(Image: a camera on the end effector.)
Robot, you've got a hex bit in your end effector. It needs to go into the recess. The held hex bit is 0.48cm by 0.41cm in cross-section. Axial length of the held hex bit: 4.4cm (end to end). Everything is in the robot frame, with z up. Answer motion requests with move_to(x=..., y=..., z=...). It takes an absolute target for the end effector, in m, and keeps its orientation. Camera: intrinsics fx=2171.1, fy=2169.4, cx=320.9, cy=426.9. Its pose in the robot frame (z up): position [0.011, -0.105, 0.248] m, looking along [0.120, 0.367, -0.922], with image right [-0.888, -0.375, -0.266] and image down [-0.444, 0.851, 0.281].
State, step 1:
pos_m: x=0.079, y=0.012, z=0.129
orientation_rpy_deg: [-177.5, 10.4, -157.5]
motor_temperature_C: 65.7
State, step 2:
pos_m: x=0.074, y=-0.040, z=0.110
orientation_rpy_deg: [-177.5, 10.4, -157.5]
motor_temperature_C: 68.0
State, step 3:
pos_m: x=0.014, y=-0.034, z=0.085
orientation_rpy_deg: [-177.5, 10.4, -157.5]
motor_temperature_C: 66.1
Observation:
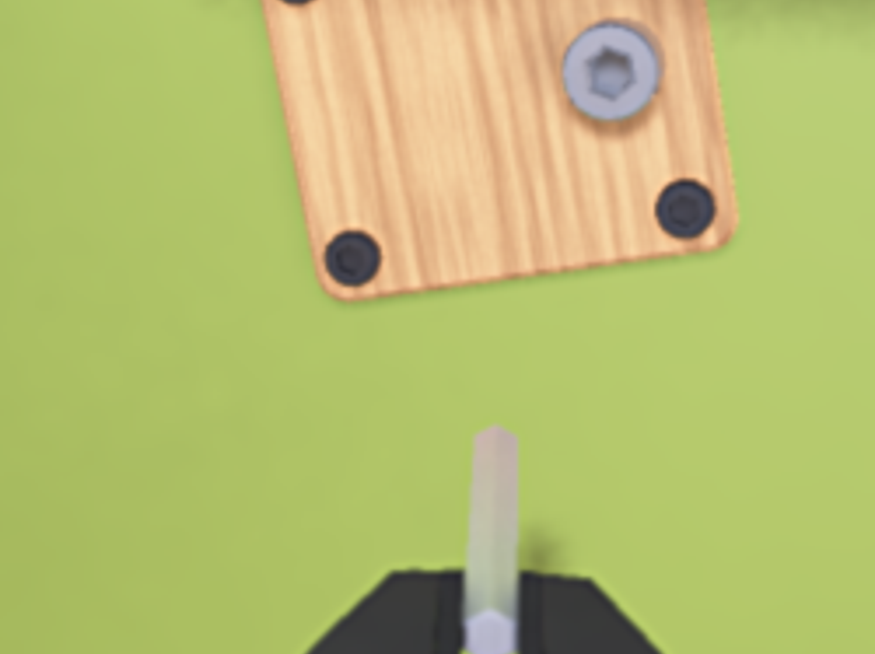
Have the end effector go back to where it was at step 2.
move_to(x=0.074, y=-0.040, z=0.110)
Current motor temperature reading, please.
66.1 C
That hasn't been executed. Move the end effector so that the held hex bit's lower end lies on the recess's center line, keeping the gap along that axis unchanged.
move_to(x=0.022, y=-0.064, z=0.085)
